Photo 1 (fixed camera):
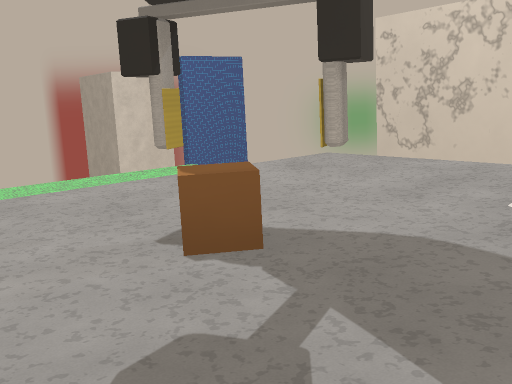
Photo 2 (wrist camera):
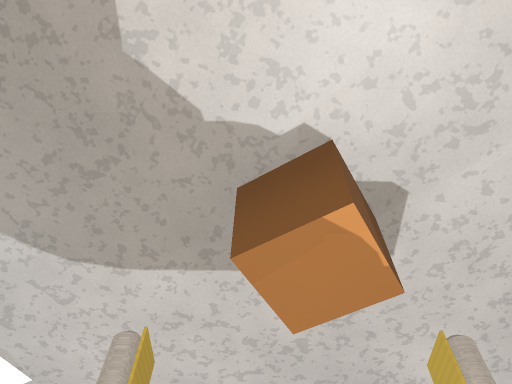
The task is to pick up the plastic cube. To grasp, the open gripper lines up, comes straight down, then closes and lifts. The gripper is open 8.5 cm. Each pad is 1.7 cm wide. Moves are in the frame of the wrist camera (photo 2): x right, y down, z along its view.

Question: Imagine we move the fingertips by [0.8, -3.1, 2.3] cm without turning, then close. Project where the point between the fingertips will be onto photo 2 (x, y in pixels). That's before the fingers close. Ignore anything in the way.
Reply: [308, 235]

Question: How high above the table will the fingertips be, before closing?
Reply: 1.0 cm

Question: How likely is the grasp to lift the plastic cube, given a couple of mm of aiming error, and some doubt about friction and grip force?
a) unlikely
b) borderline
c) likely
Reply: c
